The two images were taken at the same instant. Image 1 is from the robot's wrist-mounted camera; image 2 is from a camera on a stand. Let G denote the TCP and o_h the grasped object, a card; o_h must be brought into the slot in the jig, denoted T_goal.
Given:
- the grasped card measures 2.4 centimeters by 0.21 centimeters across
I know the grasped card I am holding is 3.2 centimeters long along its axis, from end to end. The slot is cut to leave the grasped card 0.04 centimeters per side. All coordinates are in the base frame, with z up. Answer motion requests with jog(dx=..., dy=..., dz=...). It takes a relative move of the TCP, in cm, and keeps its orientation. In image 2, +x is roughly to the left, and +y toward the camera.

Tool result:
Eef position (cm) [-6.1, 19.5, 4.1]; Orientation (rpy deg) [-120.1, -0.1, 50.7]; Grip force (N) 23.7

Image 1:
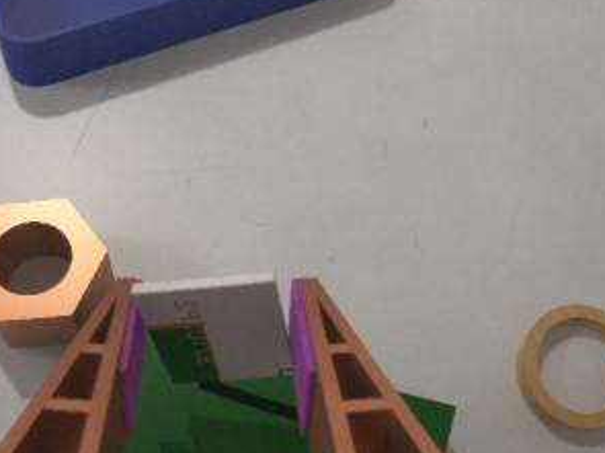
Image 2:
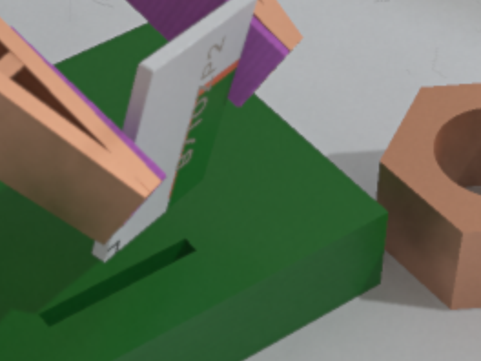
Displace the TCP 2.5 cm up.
jog(dx=0.0, dy=0.0, dz=2.5)
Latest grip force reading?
23.7 N
